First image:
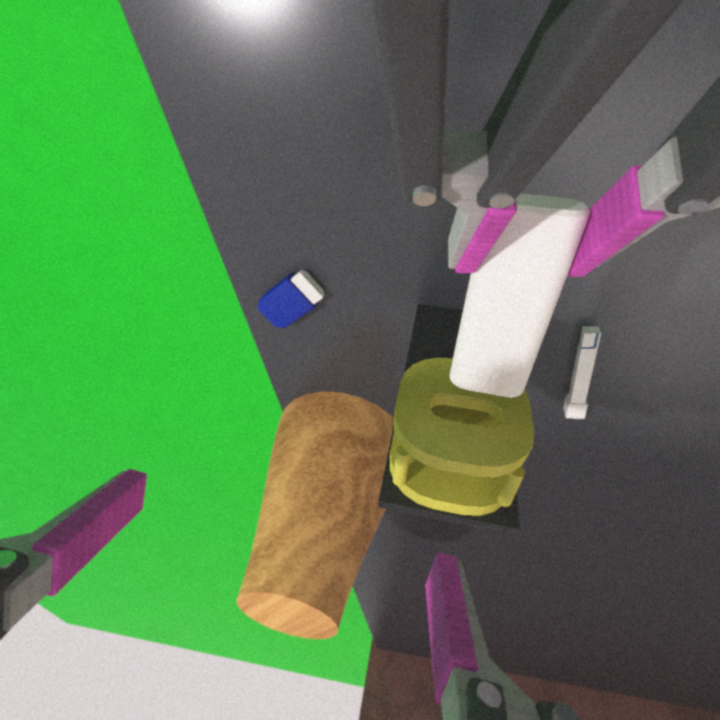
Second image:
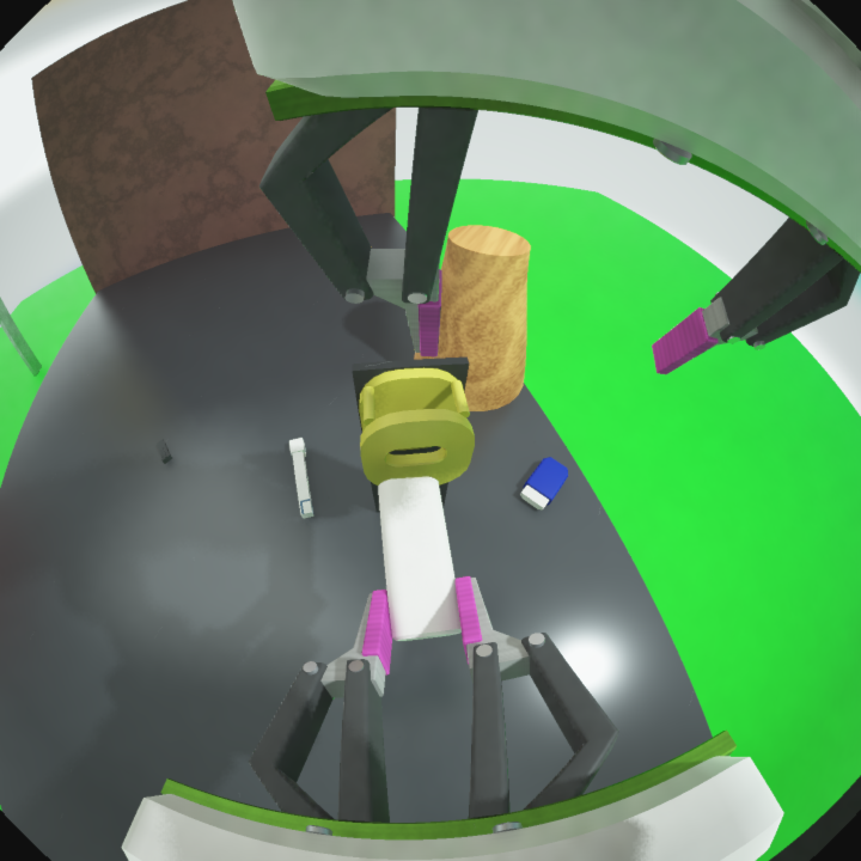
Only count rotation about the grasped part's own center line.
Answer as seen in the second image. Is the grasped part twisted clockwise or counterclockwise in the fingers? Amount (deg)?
clockwise, 13.2 degrees
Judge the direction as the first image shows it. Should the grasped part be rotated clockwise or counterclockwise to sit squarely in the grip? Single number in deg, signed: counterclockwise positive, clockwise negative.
+13.2
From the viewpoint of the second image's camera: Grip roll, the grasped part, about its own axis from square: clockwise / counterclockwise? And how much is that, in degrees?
clockwise, 13.2 degrees
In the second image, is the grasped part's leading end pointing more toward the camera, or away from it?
away
